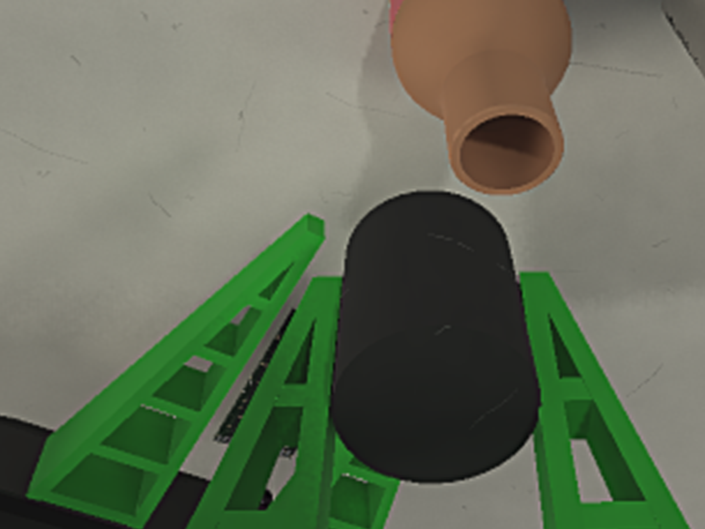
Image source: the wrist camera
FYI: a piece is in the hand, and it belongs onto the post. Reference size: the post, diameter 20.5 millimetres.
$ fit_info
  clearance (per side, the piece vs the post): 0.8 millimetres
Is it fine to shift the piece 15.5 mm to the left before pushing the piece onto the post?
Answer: Not yet. That move goes the wrong way. Tilt the piece's back end 10° away from the viewer, pivoting on its leading end. Move the piece 15.5 mm to the right. Then guide it straight on.

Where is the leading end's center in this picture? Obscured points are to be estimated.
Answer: (428, 260)

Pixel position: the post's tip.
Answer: (507, 153)

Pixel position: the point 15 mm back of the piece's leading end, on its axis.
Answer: (432, 327)

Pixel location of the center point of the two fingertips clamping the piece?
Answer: (431, 290)

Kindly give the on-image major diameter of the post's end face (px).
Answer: 112

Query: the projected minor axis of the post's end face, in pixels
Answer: 86

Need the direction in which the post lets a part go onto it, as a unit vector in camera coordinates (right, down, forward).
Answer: [-0.07, -0.54, 0.84]

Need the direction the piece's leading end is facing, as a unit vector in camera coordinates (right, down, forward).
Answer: [-0.04, -0.40, 0.92]

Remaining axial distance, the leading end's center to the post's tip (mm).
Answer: 22.8 mm

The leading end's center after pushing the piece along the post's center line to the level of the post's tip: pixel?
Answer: (419, 164)
